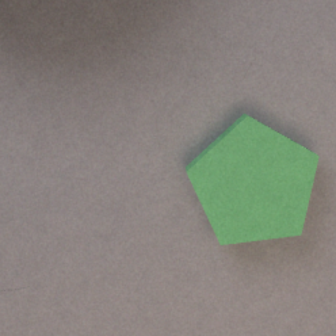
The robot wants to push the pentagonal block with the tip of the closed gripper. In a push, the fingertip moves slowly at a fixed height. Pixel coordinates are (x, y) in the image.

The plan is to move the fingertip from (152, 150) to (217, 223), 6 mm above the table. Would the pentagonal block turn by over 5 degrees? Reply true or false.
true
